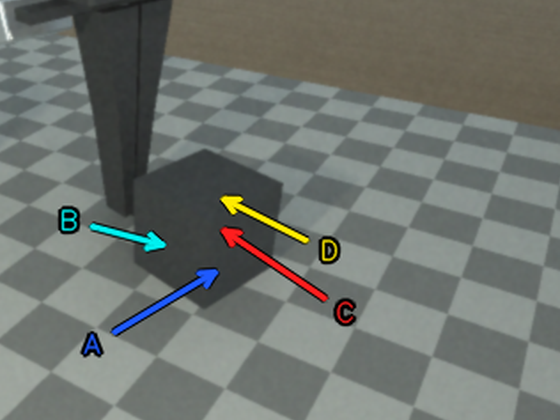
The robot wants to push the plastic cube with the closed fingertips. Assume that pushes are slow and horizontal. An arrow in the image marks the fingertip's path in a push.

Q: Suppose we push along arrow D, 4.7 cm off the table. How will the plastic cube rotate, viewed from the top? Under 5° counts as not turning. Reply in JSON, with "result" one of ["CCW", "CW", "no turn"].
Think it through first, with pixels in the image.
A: The push goes from (306, 240) to (224, 199).
In the image, it goes mostly left.
The center of mass is at (204, 224). Projected to the push's height, it's at (207, 190).
The push's line passes through the center of mass.
Pushing left, through the center of mass, slides it with almost no turn.
Answer: {"result": "no turn"}
